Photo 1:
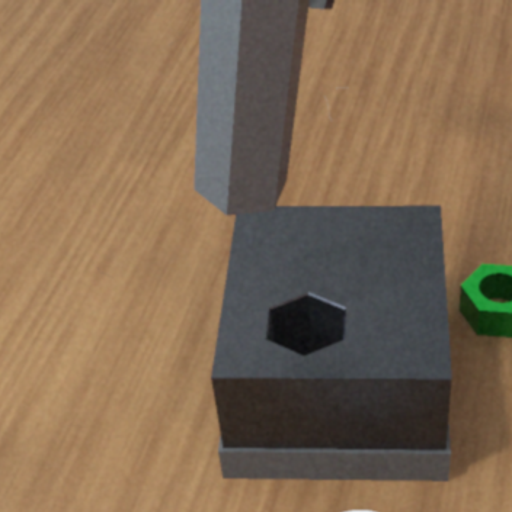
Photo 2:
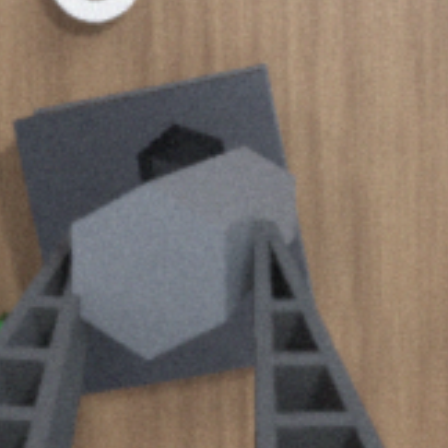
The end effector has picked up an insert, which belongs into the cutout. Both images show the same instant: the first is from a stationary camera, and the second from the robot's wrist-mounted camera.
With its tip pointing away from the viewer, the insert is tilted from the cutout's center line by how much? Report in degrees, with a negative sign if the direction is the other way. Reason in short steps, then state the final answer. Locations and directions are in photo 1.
If it were straight, the insert would be seen about 53° from end-on
It's seen about 49° from end-on
Its back end leans 53 - 49 = 4° toward the viewer, so its tip points away from the viewer
=> +4

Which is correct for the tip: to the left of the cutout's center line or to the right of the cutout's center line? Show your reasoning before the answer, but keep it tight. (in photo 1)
Tip at [240, 184], cutout at [306, 323]
Gap along the axis ≈ 51.2 mm
Pushed straight in, it lands at [255, 312]
Its miss has a component of 49.6 px to the left
Scale that way ≈ 3.14 px/mm
Offset = 49.6 / 3.14 = 15.8 mm
=> Left

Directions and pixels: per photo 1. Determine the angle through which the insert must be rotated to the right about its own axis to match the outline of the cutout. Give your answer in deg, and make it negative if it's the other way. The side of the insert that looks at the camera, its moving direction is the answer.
+12

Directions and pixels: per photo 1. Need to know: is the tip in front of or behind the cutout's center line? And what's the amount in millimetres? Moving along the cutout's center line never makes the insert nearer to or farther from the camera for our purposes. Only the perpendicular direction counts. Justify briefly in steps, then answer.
Tip at [240, 184], cutout at [306, 323]
Gap along the axis ≈ 51.2 mm
Pushed straight in, it lands at [255, 312]
Its miss has a component of 15.2 px away from the viewer
Scale that way ≈ 2.2 px/mm
Offset = 15.2 / 2.2 = 6.9 mm
=> 6.9 mm behind
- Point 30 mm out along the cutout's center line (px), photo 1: [301, 251]
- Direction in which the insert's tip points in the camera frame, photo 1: [-0.11, 0.64, 0.76]
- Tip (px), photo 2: [243, 205]
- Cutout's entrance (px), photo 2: [183, 172]
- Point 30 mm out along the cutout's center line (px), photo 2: [175, 186]
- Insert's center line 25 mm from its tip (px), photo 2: [222, 220]
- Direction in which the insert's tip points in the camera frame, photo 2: [0.17, 0.09, 0.98]
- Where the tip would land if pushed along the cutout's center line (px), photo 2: [245, 177]

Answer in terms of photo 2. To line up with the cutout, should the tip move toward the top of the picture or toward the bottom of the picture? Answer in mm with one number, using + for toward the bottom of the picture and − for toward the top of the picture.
-1.4

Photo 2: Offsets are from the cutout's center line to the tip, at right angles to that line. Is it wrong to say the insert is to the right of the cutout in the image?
No
